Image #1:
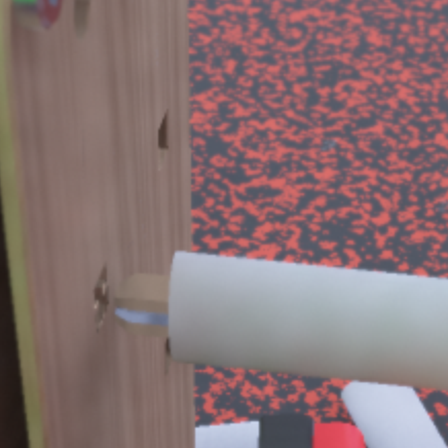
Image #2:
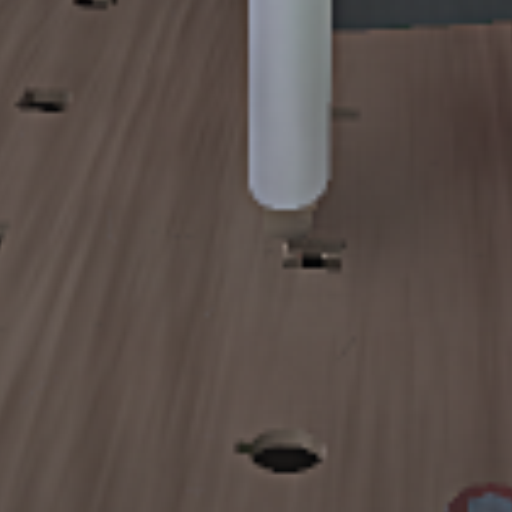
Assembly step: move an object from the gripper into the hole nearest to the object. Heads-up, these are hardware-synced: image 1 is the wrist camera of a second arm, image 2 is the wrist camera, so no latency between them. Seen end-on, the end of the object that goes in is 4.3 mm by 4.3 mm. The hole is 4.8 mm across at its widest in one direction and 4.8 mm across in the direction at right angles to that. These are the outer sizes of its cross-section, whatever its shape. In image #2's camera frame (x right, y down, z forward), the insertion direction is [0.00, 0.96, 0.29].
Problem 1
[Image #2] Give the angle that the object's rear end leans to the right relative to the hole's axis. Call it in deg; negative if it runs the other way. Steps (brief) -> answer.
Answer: Tip at (288, 232)
20 mm back along its center line: (290, 28)
If it were straight, that would be at (288, 28)
The difference has a component of 1.8 px to the right
At about 11.79 px/mm, that's 1.8 / 11.79 = 0.2 mm
Its rear end leans asin(0.2 / 20) = 1° that way, so its tip points to the left
Answer: 1
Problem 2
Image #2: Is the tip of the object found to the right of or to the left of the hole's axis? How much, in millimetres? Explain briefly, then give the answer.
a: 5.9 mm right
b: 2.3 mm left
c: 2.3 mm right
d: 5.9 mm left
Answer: Tip at (288, 232), hole at (313, 254)
Gap along the axis ≈ 0.9 mm
Pushed straight in, it lands at (288, 241)
Its miss has a component of 25.4 px to the left
Scale that way ≈ 11.21 px/mm
Offset = 25.4 / 11.21 = 2.3 mm
Answer: b
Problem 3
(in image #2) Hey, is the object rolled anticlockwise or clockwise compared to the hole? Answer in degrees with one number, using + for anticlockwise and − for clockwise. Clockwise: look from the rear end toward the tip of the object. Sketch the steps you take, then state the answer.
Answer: Across its tip, its midline runs from (273, 231) to (303, 233)
Matched to the hole, that would run from (273, 231) to (303, 233)
So it's rolled about 0°
Answer: 0
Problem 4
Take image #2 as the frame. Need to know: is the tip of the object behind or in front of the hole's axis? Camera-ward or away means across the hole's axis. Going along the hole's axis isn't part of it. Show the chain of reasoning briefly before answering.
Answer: Image #2: tip at (288, 232), hole at (313, 254)
Image #1: tip at (117, 301), hole at (101, 297)
Let g be the gap along the axis, d the offset away from image #2's camera, and s the offset to the right in image #2
s ≈ -2.3 mm
In image #2 it looks 1.9 mm out along the axis: 0.86 g + 0.51 d = 1.9
In image #1 it looks 0.2 mm across the axis (down is positive): 0.77 d + 0.64 s = 0.2
Solving: g = 0.9 mm, d = 2.2 mm
Answer: behind
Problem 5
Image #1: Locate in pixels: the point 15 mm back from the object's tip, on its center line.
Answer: (270, 317)
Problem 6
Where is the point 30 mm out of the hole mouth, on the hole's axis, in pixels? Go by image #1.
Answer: (416, 329)
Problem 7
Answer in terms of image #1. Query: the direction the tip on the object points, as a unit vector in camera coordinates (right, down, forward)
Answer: [-0.99, -0.11, 0.06]
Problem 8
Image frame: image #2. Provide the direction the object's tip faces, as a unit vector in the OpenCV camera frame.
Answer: [-0.01, 0.96, 0.29]
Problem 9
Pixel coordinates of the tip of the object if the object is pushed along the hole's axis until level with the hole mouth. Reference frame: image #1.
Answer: (108, 300)
